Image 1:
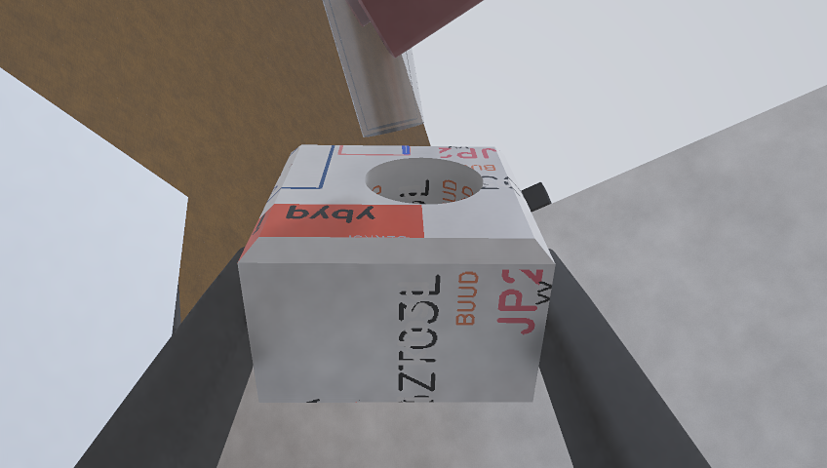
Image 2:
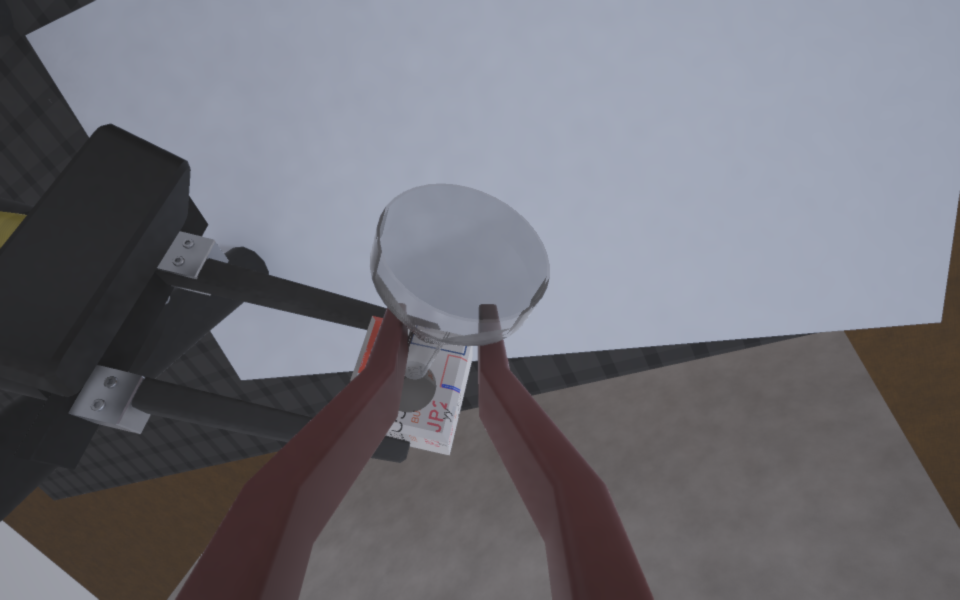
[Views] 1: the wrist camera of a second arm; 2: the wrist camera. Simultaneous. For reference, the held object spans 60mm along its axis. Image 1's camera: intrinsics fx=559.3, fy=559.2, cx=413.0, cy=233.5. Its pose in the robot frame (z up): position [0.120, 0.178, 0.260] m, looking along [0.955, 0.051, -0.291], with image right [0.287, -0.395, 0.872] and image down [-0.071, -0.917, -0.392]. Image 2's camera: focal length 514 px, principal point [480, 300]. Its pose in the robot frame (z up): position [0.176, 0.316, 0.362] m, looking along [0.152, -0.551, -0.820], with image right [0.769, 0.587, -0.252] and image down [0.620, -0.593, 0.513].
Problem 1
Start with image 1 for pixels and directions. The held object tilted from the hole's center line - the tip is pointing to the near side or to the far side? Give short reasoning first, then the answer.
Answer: If it were straight, the held object would be seen about 72° from end-on
It's seen about 86° from end-on
Its rear end leans 86 - 72 = 14° to the far side, so its tip points to the near side
=> near side
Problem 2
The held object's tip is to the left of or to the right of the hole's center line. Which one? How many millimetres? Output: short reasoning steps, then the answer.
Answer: Tip at [393, 129], hole at [423, 178]
Gap along the axis ≈ 7.4 mm
Pushed straight in, it lands at [393, 176]
Its miss has a component of 30.3 px left
Scale that way ≈ 6.59 px/mm
Offset = 30.3 / 6.59 = 4.6 mm
=> left, 4.6 mm
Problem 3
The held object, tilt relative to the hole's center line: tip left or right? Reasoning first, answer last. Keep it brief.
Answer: Tip at [393, 129]
10 mm back along its center line: [377, 59]
If it were straight, that would be at [393, 59]
The difference has a component of 17.2 px left
At about 7.18 px/mm, that's 17.2 / 7.18 = 2.4 mm
Its rear end leans asin(2.4 / 10) = 14° that way, so its tip points right
=> right
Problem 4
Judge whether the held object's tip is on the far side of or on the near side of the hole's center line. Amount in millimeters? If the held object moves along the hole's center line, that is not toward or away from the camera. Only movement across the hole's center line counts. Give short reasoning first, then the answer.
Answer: Image 1: tip at [393, 129], hole at [423, 178]
Image 2: tip at [413, 366], hole at [409, 386]
Let g be the gap along the axis, d the offset away from image 1's camera, and s the offset to the right in image 1
s ≈ -4.6 mm
In image 1 it looks 7.0 mm out along the axis: 0.92 g + 0.39 d + 0.01 s = 7.0
In image 2 it looks 3.1 mm across the axis (right is positive): 0.83 d - 0.55 s = 3.1
Solving: g = 7.4 mm, d = 0.7 mm
=> far side, 0.7 mm
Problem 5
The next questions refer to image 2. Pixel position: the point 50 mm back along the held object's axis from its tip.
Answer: [455, 273]
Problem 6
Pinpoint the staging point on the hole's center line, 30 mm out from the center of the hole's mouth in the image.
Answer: [399, 355]
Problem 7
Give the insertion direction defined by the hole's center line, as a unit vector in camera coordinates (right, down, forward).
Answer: [-0.03, 0.44, 0.90]
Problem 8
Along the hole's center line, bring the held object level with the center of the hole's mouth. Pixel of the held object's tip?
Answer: [415, 373]
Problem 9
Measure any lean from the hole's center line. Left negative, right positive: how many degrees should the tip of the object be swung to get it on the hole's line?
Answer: 19°
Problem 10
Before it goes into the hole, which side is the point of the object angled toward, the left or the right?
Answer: It's angled toward the left.
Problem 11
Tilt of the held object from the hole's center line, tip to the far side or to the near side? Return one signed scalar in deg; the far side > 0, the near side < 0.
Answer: -5
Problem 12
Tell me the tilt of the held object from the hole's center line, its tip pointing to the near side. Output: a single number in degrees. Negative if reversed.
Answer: 5
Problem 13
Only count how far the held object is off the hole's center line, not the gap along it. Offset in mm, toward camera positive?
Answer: -3.6 mm
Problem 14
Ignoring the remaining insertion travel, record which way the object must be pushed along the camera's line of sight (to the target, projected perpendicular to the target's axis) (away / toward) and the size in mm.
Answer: Toward, 3.6 mm
